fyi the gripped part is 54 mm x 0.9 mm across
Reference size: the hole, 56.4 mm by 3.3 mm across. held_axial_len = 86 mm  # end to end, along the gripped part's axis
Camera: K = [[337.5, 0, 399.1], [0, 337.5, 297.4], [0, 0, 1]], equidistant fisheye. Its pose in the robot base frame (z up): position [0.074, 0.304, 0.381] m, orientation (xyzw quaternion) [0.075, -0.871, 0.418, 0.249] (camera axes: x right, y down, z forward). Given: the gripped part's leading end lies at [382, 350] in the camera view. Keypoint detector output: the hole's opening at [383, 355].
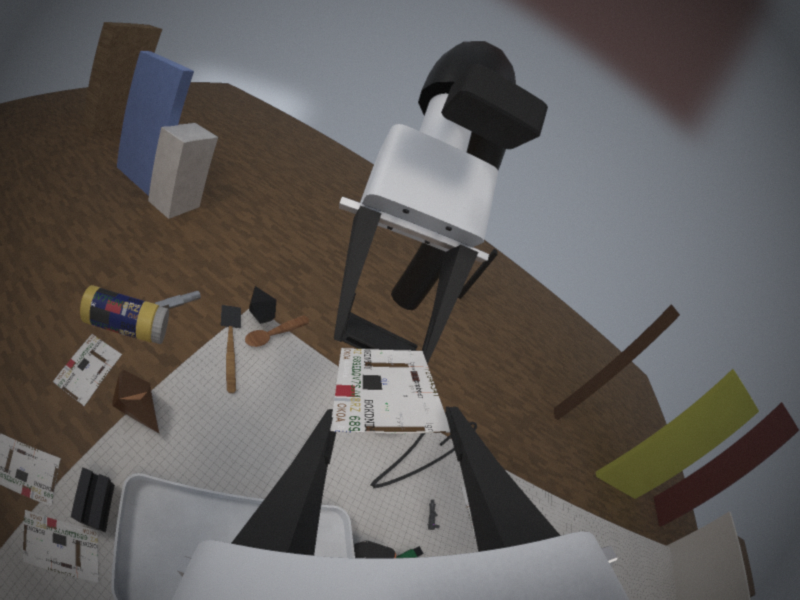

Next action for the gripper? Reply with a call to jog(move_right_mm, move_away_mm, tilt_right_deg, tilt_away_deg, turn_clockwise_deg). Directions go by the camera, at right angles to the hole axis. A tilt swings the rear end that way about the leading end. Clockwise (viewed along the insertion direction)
jog(0.2, 7.6, 0, 0, 25)

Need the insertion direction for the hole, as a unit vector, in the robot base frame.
[-0.17, -0.92, -0.35]

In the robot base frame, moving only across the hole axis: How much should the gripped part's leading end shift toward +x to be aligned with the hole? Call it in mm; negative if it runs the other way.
-4.0

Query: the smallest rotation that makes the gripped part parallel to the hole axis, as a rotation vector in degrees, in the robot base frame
[0, 0, 0]

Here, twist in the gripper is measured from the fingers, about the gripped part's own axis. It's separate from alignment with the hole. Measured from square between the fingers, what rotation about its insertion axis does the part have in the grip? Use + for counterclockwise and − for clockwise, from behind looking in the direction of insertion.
-5°

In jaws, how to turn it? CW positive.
-5°

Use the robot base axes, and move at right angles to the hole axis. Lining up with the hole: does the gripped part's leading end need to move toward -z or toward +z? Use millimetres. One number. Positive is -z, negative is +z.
5.8

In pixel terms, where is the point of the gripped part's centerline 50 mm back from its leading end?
[386, 390]

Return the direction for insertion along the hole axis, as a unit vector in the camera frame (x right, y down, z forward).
[-0.10, -0.29, 0.95]

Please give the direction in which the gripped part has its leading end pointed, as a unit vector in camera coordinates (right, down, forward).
[-0.10, -0.29, 0.95]

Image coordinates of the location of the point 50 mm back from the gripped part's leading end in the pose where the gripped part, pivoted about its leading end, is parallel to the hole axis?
[386, 390]

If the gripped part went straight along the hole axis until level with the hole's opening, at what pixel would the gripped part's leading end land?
[381, 345]

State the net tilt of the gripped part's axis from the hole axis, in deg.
0°

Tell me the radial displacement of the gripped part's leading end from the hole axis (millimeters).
7.6 mm
